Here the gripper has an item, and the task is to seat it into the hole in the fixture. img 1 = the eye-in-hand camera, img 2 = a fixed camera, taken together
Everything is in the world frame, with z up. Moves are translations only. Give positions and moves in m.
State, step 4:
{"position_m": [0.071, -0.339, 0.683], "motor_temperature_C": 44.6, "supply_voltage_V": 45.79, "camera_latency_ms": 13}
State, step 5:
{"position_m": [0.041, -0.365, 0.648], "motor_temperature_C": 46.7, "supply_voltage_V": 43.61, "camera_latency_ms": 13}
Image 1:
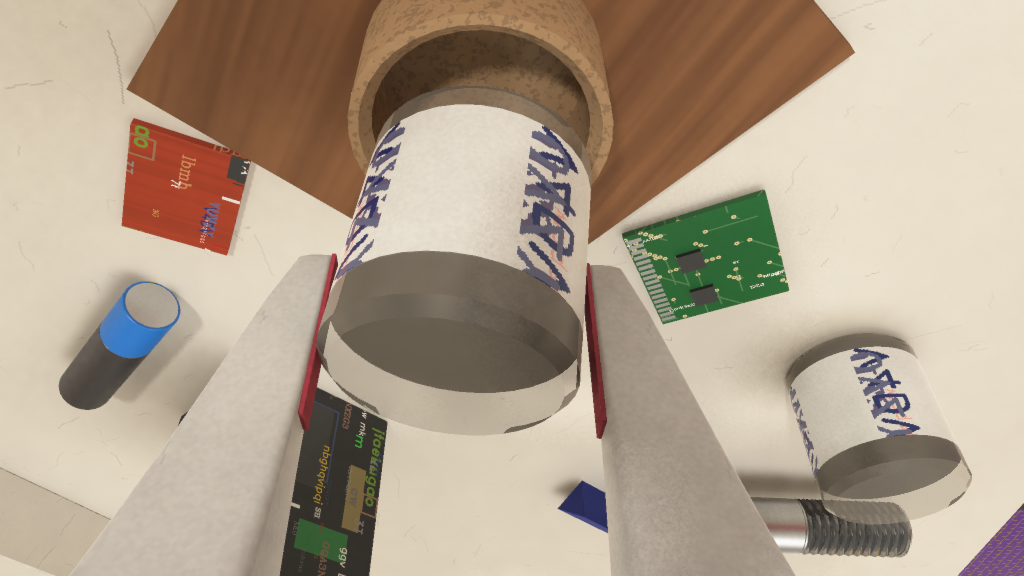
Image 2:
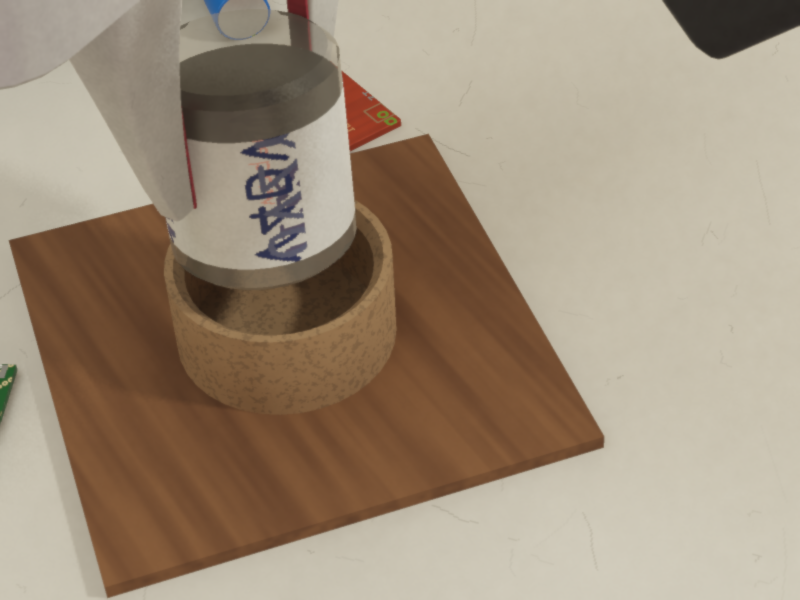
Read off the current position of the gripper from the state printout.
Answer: [0.041, -0.365, 0.648]
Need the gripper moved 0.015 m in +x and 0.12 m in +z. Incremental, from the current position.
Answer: [0.015, 0.000, 0.120]
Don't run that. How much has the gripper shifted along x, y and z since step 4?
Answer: [-0.030, -0.026, -0.035]
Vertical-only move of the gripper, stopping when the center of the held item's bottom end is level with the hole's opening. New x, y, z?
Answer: [0.041, -0.365, 0.643]
